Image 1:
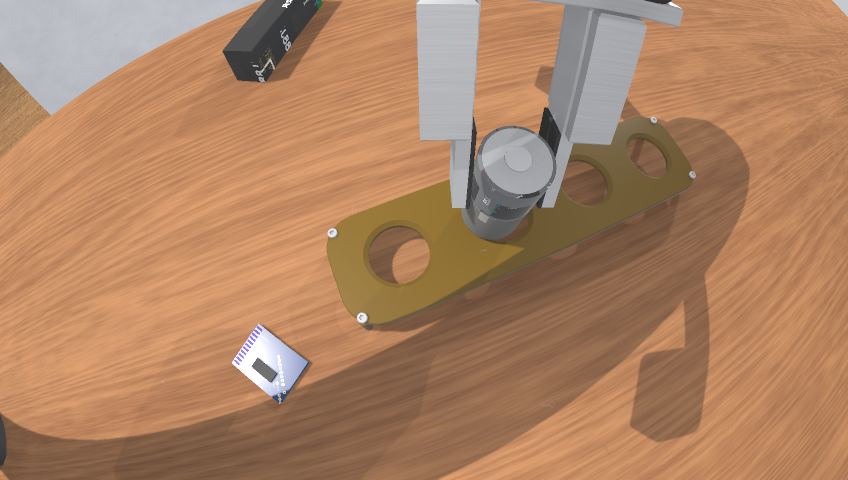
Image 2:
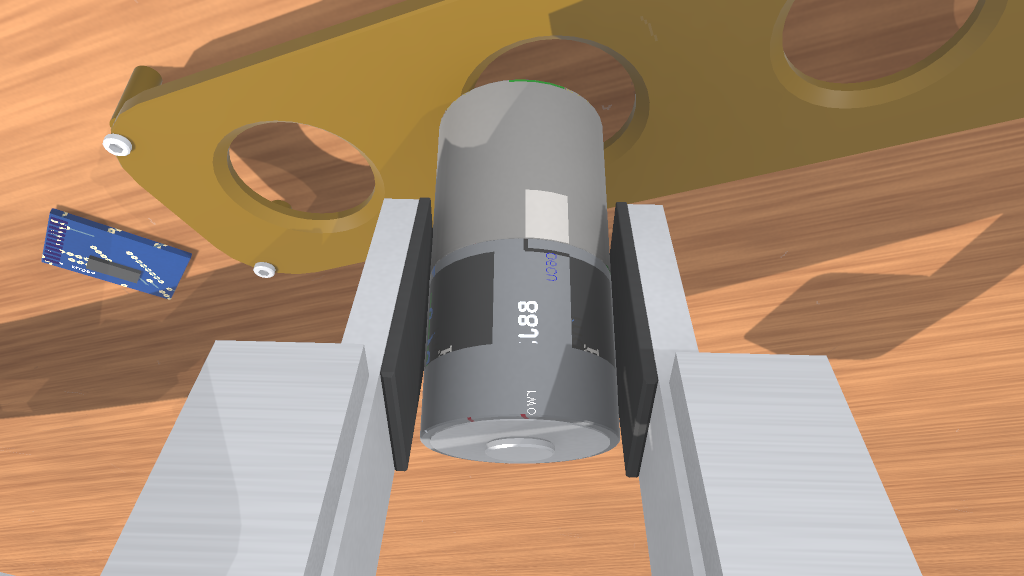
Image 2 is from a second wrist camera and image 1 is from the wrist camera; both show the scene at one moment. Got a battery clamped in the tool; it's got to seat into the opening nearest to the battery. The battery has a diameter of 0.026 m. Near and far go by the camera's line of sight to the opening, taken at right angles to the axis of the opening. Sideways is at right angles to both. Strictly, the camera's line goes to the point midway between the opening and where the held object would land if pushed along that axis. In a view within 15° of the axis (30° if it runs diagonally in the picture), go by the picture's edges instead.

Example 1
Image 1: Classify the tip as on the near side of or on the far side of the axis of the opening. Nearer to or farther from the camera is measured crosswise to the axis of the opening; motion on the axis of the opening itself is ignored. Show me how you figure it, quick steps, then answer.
Image 1: tip at (490, 211), opening at (500, 212)
Image 2: tip at (520, 133), opening at (553, 114)
Let g be the gap along the axis, d the offset away from image 1's camera, and s the offset to the right in image 1
s ≈ -4.5 mm
In image 1 it looks -0.9 mm out along the axis: 0.47 g + 0.88 d + 0.02 s = -0.9
In image 2 it looks 2.8 mm out along the axis: 0.69 g - 0.65 d + 0.32 s = 2.8
Solving: g = 3.5 mm, d = -2.8 mm
Final answer: Near side
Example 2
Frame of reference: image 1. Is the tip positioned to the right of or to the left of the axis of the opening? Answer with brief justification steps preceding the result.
Tip at (490, 211), opening at (500, 212)
Gap along the axis ≈ 3.5 mm
Pushed straight in, it lands at (489, 214)
Its miss has a component of 10.0 px left
Scale that way ≈ 2.23 px/mm
Offset = 10.0 / 2.23 = 4.5 mm
Final answer: Left
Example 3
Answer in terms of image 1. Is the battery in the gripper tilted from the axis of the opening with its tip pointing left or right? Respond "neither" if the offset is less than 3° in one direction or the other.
Left
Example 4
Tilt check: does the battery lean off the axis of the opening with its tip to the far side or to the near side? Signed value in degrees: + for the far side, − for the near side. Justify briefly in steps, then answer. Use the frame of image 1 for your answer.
Tip at (490, 211)
50 mm back along its center line: (518, 159)
If it were straight, that would be at (512, 142)
The difference has a component of 13.6 px to the near side
At about 2.44 px/mm, that's 13.6 / 2.44 = 5.6 mm
Its back end leans asin(5.6 / 50) = 6° that way, so its tip points to the far side
Final answer: +6
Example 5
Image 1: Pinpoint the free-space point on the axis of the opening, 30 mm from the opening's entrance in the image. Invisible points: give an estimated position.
(514, 178)
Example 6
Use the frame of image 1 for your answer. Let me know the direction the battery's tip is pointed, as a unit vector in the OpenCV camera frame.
[-0.01, 0.25, 0.97]
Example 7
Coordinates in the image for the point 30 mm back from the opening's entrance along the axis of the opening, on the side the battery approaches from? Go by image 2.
(554, 267)
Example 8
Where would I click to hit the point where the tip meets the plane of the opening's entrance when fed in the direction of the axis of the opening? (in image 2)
(521, 117)
